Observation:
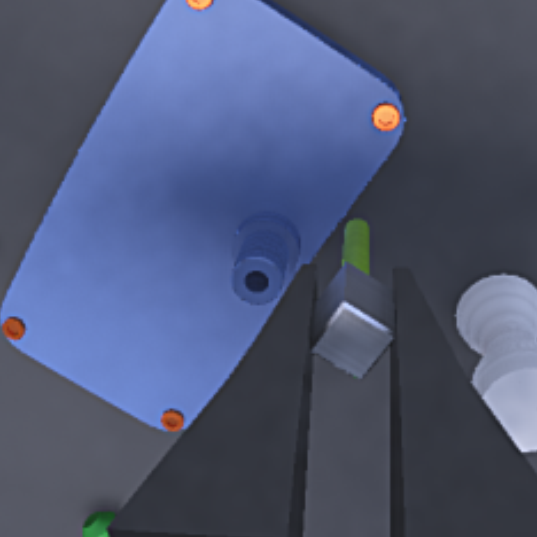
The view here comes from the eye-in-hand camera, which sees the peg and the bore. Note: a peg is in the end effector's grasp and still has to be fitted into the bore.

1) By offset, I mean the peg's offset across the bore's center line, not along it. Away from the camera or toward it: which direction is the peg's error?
Toward the camera.
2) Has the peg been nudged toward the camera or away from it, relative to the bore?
Toward it
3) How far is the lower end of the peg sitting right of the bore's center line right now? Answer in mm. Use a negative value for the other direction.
17
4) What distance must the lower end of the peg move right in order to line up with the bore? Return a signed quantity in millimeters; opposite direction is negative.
-17
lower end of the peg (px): (357, 230)
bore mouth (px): (256, 281)
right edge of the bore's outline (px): (268, 284)
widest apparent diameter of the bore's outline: 25 px
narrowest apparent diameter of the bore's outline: 22 px
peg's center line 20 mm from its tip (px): (355, 275)
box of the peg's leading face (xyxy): [344, 219, 369, 241]
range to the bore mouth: 16.8 cm
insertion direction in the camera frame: [-0.04, -0.49, 0.87]
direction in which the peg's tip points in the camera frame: [-0.04, -0.49, 0.87]
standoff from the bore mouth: 3 mm
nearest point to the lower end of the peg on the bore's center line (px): (254, 287)
